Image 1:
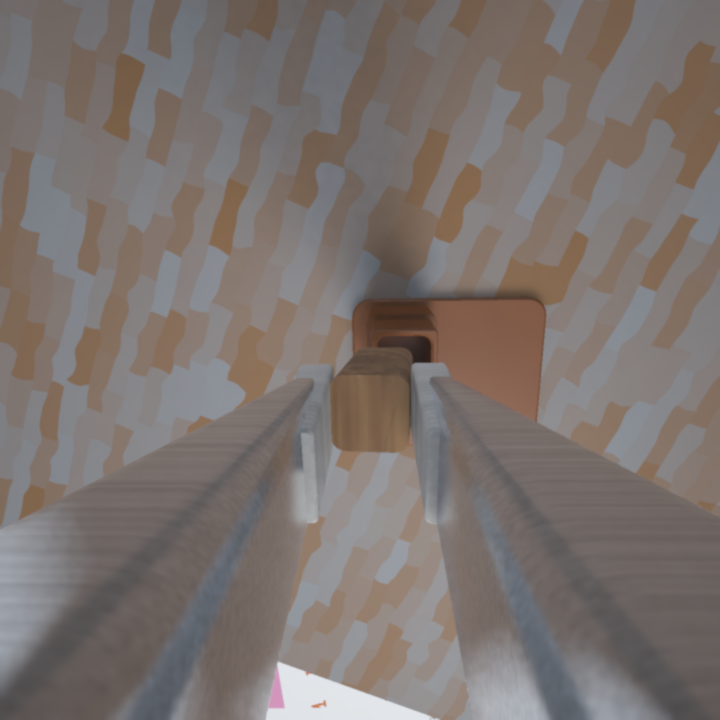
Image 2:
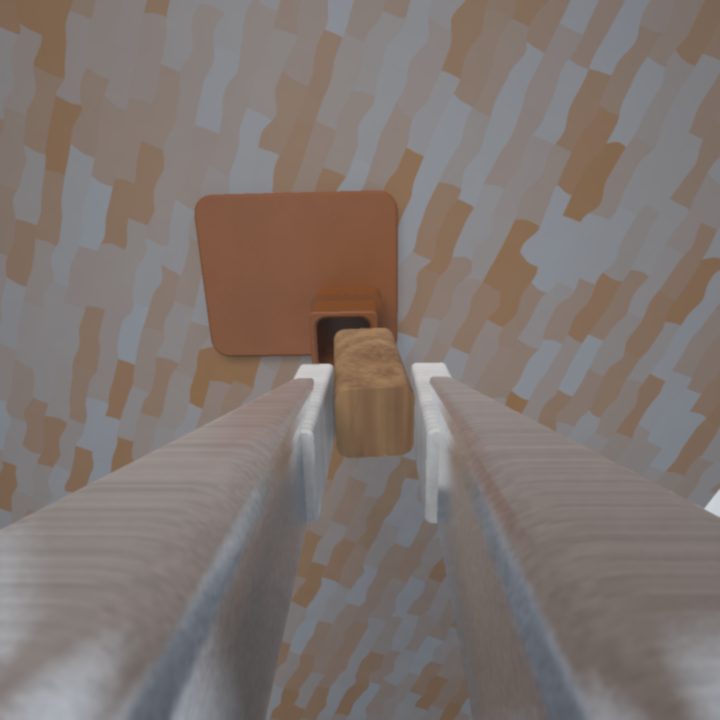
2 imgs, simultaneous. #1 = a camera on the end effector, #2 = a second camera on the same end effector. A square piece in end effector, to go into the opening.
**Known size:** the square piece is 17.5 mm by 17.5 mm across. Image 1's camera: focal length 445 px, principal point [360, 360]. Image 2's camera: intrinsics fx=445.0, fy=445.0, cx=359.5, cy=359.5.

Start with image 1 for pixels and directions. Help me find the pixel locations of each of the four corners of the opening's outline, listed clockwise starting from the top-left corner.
[377, 336], [431, 336], [430, 387], [377, 388]

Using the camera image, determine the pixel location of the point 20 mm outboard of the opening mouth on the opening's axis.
[407, 381]

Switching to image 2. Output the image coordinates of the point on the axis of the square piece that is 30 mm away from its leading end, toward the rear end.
[372, 405]

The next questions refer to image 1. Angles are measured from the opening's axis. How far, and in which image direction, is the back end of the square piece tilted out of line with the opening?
4° to the left

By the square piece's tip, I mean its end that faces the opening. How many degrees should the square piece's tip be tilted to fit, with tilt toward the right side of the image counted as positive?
-4°

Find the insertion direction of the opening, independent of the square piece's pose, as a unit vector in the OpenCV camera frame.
[0.05, -0.26, 0.96]

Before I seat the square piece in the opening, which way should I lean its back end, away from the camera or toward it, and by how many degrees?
Away from the camera, by 5 degrees.

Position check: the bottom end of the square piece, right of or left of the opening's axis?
left

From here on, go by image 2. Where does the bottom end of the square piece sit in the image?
[364, 356]

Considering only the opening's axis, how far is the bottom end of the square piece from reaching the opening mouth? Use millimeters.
13.7 mm

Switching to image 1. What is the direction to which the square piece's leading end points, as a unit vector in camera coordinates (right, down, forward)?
[0.13, -0.18, 0.97]

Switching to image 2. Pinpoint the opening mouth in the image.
[343, 344]

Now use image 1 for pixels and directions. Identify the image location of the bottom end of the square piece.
[383, 376]

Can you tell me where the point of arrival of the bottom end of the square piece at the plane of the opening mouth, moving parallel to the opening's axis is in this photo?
[383, 363]

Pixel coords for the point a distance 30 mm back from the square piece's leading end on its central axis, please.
[373, 403]

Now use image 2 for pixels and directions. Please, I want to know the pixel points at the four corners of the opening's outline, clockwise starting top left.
[315, 318], [370, 317], [371, 369], [318, 370]

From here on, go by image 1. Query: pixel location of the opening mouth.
[404, 362]

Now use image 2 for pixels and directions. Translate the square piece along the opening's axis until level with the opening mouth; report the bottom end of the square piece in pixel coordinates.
[364, 343]
